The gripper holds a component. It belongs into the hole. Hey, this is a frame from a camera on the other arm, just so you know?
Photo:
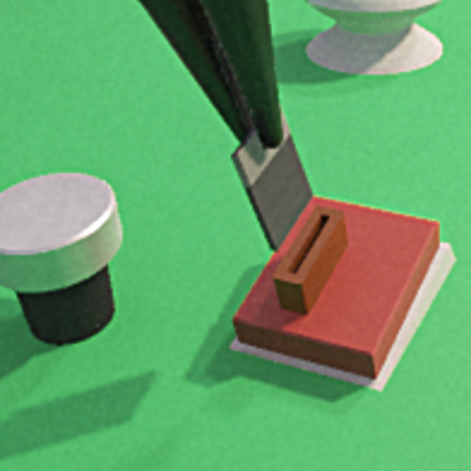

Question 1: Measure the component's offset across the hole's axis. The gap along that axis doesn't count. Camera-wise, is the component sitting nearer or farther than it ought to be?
nearer

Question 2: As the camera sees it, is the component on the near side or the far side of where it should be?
the near side

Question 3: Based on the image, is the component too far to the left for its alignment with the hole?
Yes

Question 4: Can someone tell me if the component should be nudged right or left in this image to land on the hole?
It should be nudged right.

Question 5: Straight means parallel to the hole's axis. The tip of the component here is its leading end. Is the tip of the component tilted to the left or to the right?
The tip is tilted to the right.

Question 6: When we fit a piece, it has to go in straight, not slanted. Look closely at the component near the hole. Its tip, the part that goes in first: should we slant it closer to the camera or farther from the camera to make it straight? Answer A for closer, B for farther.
B

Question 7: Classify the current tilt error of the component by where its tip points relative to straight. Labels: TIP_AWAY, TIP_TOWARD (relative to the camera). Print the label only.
TIP_TOWARD

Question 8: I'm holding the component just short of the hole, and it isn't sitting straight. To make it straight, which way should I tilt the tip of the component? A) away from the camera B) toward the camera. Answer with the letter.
A
